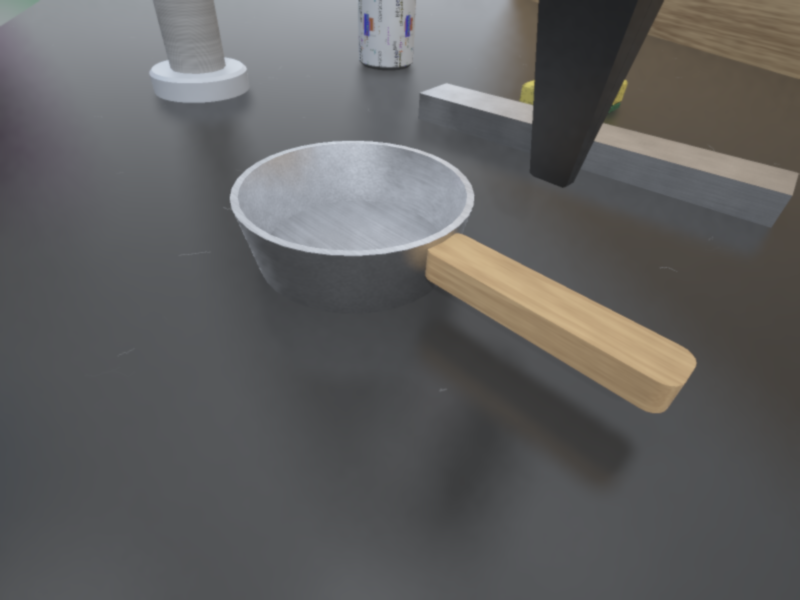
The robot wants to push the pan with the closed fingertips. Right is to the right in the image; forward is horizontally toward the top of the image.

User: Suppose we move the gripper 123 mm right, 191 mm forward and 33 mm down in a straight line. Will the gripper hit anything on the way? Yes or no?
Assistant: No
